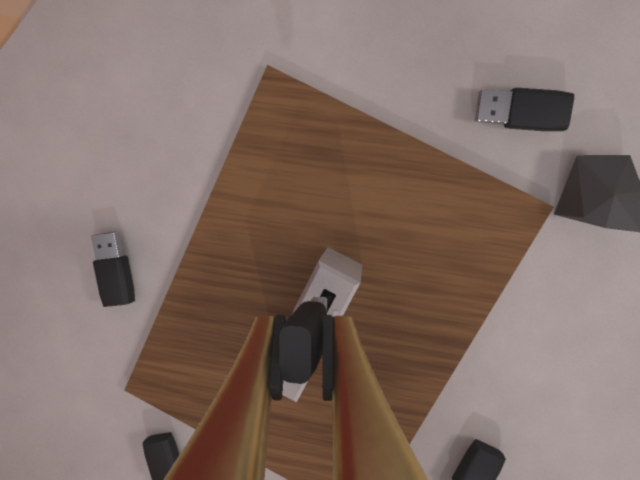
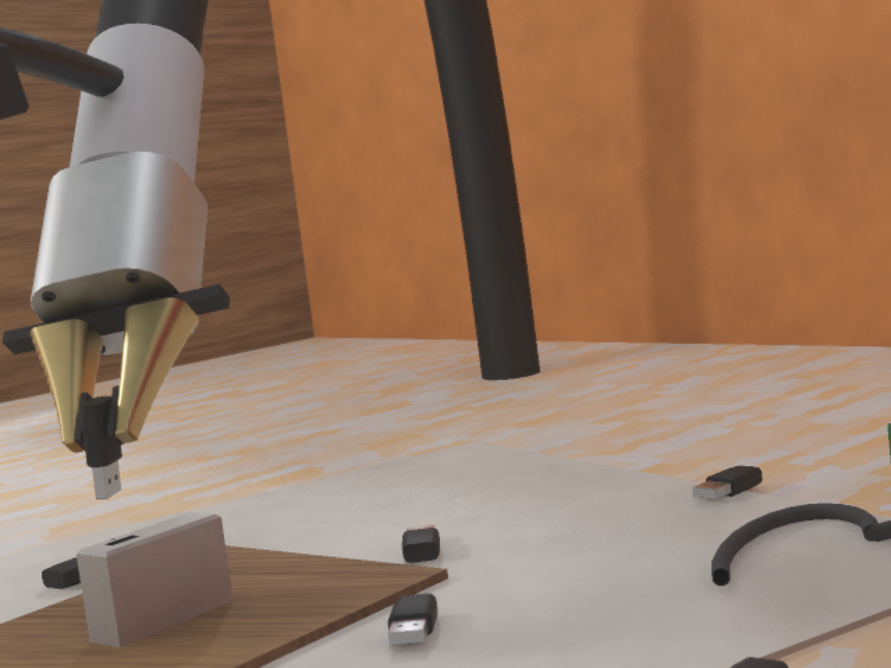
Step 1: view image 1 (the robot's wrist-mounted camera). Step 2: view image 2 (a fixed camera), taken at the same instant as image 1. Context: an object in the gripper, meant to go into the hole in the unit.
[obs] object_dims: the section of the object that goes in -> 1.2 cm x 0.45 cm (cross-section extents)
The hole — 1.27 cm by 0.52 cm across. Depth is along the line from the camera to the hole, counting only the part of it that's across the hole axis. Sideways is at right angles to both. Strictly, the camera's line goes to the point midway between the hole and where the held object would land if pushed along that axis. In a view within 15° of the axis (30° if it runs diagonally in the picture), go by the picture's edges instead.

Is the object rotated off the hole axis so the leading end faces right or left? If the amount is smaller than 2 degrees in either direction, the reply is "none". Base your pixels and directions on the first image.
right
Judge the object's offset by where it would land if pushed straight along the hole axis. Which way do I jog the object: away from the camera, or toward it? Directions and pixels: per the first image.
away
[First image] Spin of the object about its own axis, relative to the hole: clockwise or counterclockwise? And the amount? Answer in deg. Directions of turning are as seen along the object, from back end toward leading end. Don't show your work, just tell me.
counterclockwise, 26 degrees
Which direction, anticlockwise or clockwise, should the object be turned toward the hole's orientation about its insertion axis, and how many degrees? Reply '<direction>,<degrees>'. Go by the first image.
clockwise,26
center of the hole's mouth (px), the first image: x=322, y=306
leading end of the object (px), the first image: x=319, y=315
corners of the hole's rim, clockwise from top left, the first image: x=324, y=288, x=336, y=294, x=321, y=324, x=308, y=317
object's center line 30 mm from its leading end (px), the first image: x=299, y=348
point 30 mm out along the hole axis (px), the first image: x=310, y=336
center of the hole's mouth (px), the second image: x=122, y=540
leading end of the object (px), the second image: x=108, y=494
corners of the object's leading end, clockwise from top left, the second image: x=95, y=499, x=110, y=490, x=121, y=490, x=107, y=499
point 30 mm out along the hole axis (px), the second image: x=109, y=458
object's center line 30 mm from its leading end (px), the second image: x=99, y=412
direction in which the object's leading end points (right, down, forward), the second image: [0.08, 0.98, 0.16]
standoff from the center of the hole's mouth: 17.4 mm
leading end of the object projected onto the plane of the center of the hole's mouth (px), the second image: x=116, y=542
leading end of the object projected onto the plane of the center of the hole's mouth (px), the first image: x=325, y=299
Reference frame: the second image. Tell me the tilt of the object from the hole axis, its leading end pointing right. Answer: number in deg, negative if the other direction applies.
-2
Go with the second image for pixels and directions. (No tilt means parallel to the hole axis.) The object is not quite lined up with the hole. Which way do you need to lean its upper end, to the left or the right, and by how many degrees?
To the left, 2°
